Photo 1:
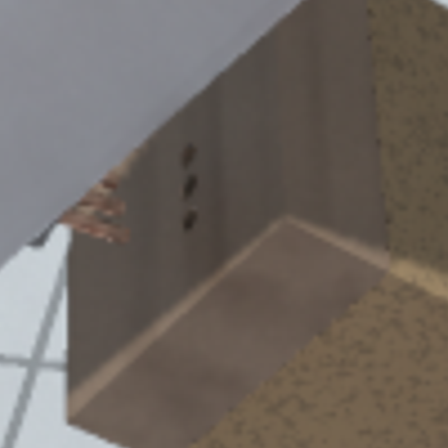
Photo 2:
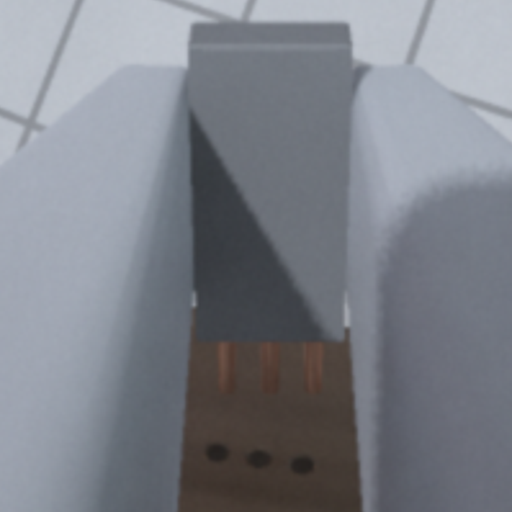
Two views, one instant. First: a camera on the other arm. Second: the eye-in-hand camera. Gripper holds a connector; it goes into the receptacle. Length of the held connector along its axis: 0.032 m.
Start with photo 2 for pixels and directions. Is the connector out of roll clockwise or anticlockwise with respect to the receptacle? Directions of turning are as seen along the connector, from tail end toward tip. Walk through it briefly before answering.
Across its tip, its midline runs from (219, 389) to (320, 389)
Matched to the receptacle, that would run from (220, 383) to (320, 394)
So it's rolled about 10° anticlockwise
Answer: Anticlockwise
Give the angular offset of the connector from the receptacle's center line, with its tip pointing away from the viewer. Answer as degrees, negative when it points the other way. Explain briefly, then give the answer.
If it were straight, the connector would be seen about 44° from end-on
It's seen about 51° from end-on
Its tail end leans 51 - 44 = 7° away from the viewer, so its tip points toward the viewer
Answer: -7
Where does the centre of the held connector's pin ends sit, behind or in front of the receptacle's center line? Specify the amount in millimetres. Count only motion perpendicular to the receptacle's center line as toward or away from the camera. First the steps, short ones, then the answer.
Photo 2: tip at (270, 389), receptacle at (259, 457)
Photo 1: tip at (120, 209), receptacle at (188, 187)
Let g be the gap along the axis, d the offset away from photo 2's camera, and s the offset to the right in photo 2
s ≈ 0.8 mm
In photo 2 it looks 5.8 mm out along the axis: 0.65 g + 0.76 d = 5.8
In photo 1 it looks 4.0 mm across the axis (down is positive): 0.87 d - 0.5 s = 4.0
Solving: g = 3.0 mm, d = 5.1 mm
Answer: 5.1 mm behind
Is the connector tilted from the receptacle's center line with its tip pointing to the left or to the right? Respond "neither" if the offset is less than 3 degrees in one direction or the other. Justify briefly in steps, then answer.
Tip at (270, 389)
30 mm back along its center line: (270, 63)
If it were straight, that would be at (276, 87)
The difference has a component of 6.5 px to the left
At about 14.25 px/mm, that's 6.5 / 14.25 = 0.5 mm
Its tail end leans asin(0.5 / 30) = 1° that way, so its tip points to the right
Answer: neither
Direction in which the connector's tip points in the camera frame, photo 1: [0.86, 0.31, 0.40]
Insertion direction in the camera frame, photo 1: [0.80, 0.41, 0.44]
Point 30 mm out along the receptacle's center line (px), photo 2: (263, 164)
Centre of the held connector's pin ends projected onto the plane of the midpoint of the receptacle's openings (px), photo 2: (269, 413)
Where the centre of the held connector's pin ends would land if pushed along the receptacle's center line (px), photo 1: (151, 224)
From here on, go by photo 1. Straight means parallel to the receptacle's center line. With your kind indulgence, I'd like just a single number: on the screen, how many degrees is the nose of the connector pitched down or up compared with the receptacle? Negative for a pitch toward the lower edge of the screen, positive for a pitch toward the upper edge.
+6°
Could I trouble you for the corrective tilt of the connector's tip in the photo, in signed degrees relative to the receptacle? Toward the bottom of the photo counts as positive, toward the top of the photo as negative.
+6°
